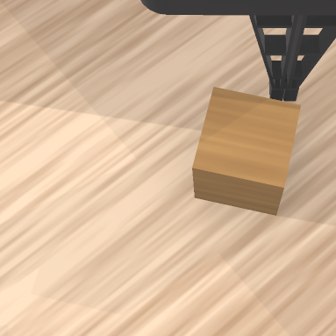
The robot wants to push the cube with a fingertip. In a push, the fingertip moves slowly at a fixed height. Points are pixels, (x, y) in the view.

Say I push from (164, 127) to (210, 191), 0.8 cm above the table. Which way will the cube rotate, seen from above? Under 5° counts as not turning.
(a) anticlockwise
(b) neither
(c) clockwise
a
